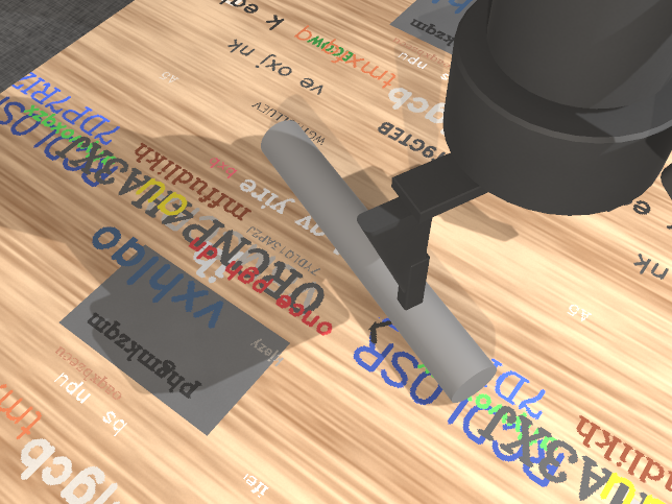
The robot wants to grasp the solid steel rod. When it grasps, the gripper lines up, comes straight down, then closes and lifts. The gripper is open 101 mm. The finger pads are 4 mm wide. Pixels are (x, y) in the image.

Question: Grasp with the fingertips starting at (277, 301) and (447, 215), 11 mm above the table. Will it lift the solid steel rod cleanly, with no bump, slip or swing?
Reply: Yes
